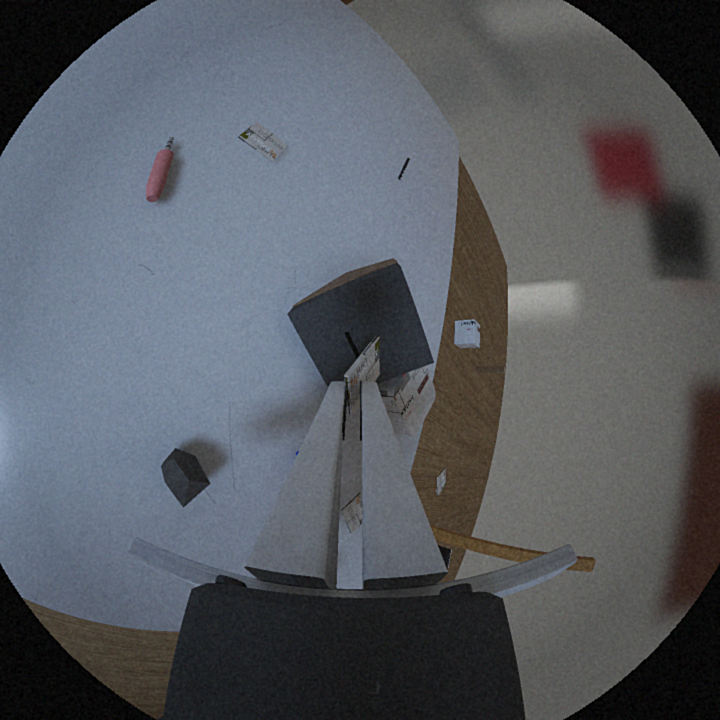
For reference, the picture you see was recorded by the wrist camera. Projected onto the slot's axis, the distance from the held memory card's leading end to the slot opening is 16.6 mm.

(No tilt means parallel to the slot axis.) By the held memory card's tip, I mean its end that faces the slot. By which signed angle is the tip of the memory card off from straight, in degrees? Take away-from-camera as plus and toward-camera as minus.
-10°
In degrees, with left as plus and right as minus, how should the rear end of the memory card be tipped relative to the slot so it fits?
-27°
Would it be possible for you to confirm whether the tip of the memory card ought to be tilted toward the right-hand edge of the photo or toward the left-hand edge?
It ought to be tilted toward the left-hand edge.
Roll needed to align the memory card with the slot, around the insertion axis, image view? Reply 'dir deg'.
ccw 23
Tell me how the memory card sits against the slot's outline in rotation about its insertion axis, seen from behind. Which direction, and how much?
Clockwise, 23 degrees
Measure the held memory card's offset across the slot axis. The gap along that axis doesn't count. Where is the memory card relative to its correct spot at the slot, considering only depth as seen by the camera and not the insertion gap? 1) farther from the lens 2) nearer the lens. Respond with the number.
2
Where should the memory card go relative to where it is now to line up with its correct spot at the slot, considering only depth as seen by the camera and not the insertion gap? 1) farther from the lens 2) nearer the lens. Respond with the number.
1
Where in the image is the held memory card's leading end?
x=377, y=355
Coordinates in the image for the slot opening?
x=355, y=350
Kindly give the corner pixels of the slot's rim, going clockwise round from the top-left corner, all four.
x=344, y=332, x=348, y=331, x=365, y=366, x=361, y=368
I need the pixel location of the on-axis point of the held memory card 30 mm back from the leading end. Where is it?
x=350, y=394
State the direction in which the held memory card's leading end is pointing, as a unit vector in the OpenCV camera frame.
[0.44, -0.56, 0.70]
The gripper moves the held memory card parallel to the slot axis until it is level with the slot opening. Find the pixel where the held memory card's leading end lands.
x=376, y=342
